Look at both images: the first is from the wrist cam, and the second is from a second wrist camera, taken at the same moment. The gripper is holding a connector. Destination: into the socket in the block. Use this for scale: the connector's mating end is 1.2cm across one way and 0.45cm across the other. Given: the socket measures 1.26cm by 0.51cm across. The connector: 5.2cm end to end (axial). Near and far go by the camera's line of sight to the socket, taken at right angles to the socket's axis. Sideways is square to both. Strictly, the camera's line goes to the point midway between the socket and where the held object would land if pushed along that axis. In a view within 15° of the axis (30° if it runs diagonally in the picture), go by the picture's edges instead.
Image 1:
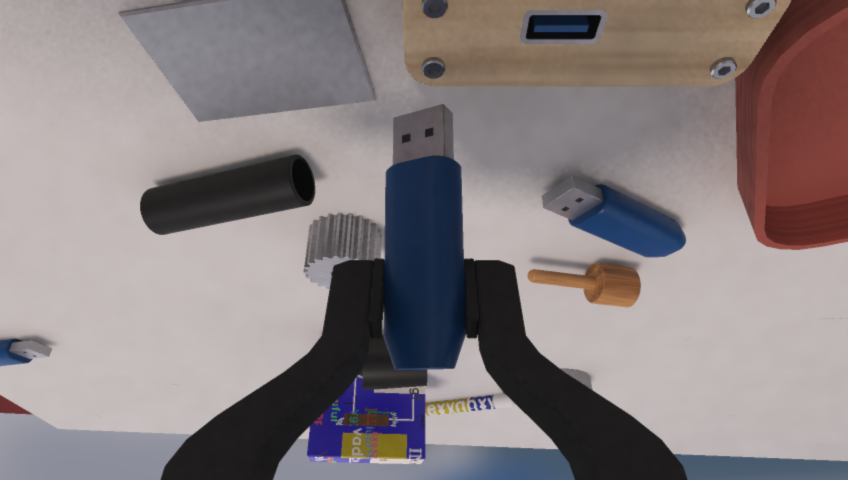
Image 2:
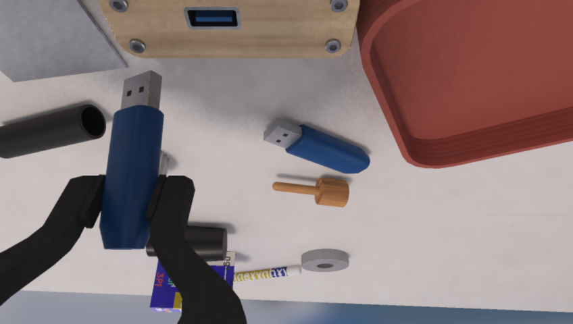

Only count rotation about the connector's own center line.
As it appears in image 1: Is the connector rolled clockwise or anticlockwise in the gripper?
anticlockwise

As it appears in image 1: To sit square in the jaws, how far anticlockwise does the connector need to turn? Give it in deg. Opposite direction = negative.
-28

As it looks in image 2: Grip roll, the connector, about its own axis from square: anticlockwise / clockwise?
anticlockwise

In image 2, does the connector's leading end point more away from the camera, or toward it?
away

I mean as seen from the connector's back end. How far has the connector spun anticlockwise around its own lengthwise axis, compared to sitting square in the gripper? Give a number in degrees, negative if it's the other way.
28
